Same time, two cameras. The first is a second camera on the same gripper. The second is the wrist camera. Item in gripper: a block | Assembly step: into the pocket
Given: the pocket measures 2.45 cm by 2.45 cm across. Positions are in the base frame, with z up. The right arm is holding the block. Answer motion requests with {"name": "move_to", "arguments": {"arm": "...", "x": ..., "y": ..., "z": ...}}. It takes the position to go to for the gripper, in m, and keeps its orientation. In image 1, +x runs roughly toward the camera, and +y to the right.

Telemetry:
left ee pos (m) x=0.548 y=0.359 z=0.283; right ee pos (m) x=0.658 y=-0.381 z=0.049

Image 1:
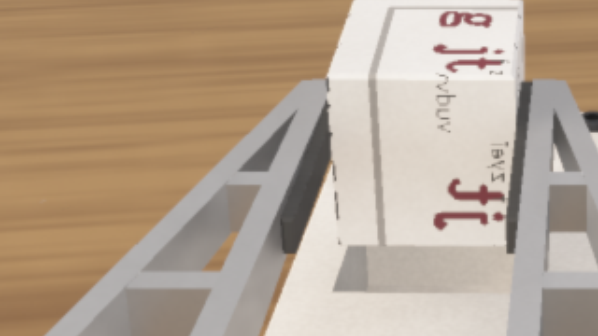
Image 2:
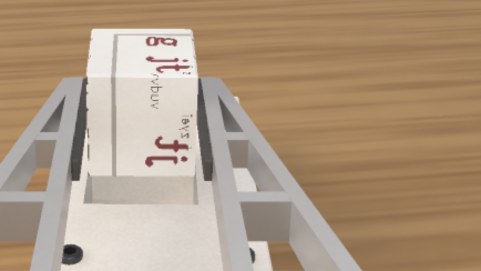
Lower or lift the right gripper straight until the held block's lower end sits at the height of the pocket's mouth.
{"name": "move_to", "arguments": {"arm": "right", "x": 0.658, "y": -0.381, "z": 0.042}}
